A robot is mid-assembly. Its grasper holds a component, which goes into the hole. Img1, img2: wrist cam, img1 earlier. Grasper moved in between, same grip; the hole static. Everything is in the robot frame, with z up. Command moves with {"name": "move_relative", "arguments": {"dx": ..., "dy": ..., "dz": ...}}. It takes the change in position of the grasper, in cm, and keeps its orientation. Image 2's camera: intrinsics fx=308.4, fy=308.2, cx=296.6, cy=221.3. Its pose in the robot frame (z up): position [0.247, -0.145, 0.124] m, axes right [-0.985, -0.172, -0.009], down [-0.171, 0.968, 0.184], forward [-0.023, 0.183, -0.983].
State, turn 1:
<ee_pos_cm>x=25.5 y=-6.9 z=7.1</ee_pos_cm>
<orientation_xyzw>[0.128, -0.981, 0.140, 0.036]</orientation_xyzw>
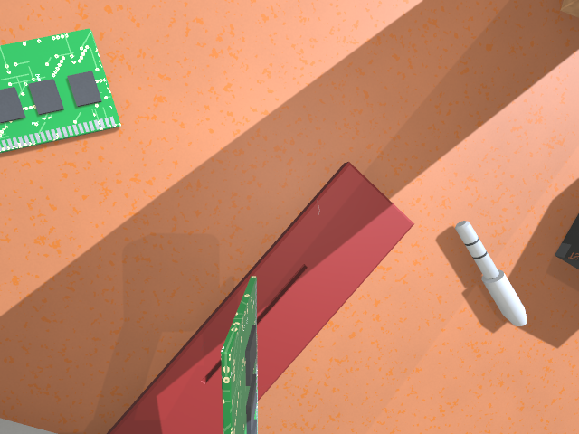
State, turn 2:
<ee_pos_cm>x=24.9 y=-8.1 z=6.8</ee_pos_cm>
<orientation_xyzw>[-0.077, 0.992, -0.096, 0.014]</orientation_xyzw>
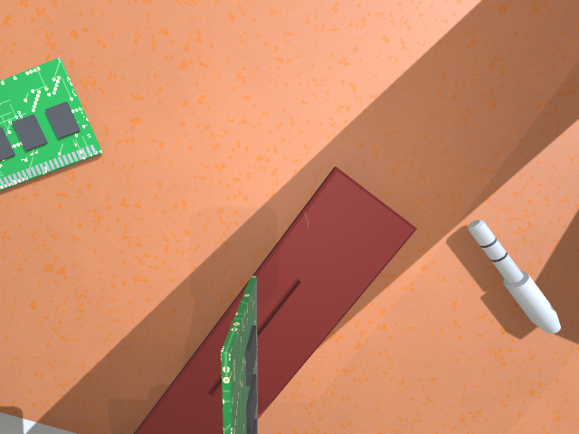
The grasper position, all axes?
x=24.9 y=-8.1 z=6.8

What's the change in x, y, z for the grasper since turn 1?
x=-0.6 y=-1.2 z=-0.3

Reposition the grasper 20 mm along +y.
{"name": "move_relative", "arguments": {"dx": 0.0, "dy": 2.0, "dz": 0.0}}

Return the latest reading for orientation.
[-0.077, 0.992, -0.096, 0.014]
